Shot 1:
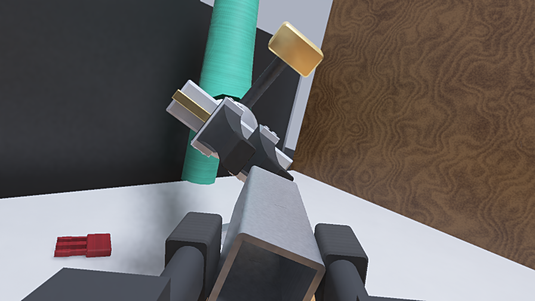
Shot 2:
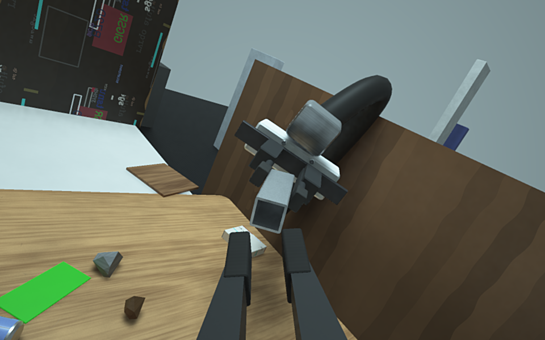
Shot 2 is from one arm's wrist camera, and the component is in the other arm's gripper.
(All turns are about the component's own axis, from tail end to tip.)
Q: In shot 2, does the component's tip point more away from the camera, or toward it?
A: toward
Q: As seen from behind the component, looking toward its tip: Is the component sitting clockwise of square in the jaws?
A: yes
